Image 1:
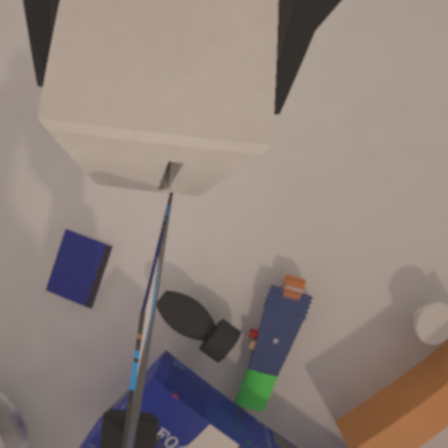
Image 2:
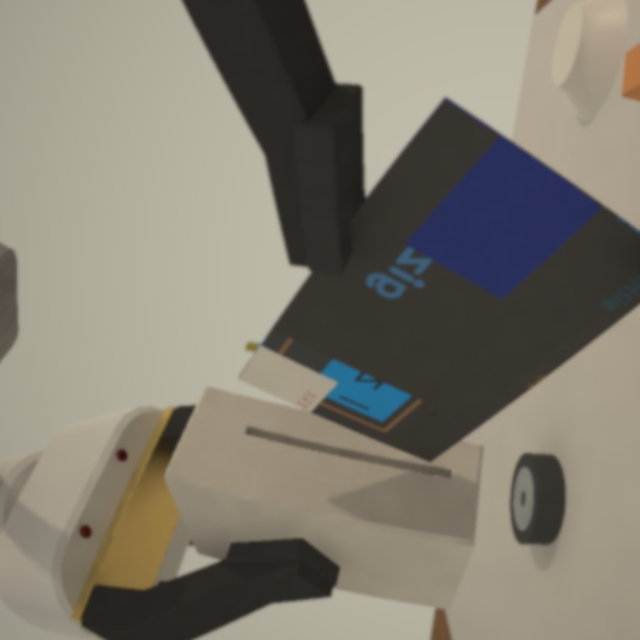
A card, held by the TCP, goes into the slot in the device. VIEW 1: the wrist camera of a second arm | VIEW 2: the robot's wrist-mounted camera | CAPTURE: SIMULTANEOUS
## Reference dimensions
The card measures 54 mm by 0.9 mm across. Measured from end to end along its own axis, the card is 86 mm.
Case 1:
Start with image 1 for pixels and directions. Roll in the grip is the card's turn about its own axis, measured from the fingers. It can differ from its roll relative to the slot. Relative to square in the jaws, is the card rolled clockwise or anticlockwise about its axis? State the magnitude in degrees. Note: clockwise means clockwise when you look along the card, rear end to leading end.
anticlockwise, 5°

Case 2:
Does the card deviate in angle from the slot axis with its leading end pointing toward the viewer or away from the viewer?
toward

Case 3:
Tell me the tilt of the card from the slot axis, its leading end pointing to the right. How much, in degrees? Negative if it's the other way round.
2

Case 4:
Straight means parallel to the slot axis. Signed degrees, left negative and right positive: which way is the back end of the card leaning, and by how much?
-2°

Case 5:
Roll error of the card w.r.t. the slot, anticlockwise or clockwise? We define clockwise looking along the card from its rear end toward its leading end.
anticlockwise

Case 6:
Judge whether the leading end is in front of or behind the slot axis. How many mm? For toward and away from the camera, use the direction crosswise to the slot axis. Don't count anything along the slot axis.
in front, 2.4 mm

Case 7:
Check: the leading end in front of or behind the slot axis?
in front

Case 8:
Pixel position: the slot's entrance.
(168, 180)

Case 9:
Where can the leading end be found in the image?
(160, 238)

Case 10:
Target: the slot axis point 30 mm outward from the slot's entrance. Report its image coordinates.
(153, 316)

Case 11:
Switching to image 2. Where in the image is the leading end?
(338, 423)

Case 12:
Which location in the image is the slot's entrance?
(347, 452)

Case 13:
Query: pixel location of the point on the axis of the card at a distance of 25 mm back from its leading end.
(388, 374)

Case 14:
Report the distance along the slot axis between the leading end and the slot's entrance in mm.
12.7 mm

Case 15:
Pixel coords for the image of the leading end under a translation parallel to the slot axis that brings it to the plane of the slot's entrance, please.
(338, 452)

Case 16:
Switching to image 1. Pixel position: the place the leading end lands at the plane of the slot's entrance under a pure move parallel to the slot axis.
(167, 178)
